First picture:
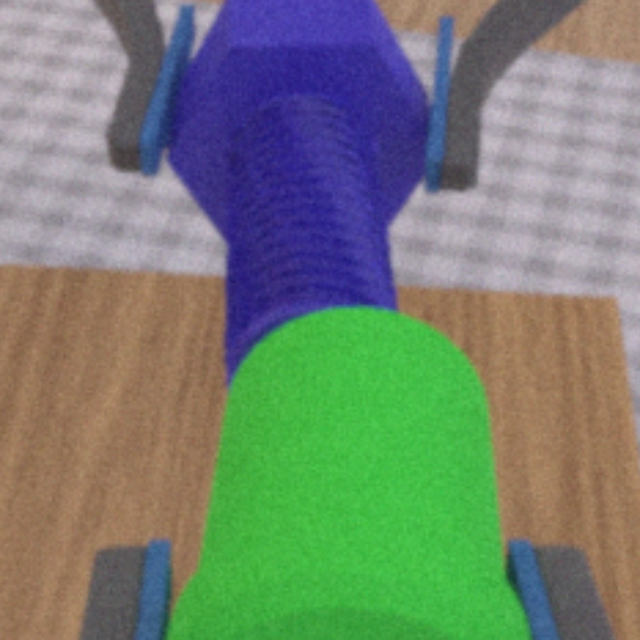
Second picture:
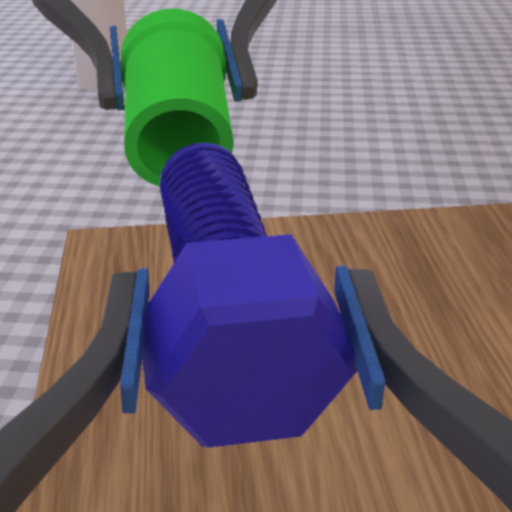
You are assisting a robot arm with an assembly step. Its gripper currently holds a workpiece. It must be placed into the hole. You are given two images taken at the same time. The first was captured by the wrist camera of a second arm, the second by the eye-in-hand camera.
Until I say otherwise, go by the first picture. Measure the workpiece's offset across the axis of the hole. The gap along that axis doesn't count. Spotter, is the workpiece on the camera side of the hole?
No
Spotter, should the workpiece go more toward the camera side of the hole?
Yes
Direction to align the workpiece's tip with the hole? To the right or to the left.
right
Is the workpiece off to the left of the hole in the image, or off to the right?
It's off to the left.
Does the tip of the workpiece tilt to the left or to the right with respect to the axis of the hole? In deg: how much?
right, 5 deg
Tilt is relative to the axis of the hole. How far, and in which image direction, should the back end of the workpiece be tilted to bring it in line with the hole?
5° to the right
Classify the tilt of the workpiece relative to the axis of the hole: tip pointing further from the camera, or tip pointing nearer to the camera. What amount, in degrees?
further, 7 deg
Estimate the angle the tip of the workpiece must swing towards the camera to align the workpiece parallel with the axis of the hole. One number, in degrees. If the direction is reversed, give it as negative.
7
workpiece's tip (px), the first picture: (315, 381)
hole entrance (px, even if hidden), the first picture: (356, 425)
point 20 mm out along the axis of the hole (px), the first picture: (359, 331)
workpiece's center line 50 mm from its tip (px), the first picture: (302, 149)
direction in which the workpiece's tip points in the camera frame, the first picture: [0.02, 0.67, -0.74]
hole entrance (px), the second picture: (179, 146)
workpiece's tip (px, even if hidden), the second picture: (201, 179)
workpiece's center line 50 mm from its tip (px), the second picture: (239, 317)
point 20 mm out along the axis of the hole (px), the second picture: (182, 197)
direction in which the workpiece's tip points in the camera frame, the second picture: [-0.15, -0.57, 0.81]
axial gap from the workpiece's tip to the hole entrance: 11.3 mm
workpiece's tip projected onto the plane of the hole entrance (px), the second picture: (198, 150)
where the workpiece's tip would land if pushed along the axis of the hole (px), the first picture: (310, 437)
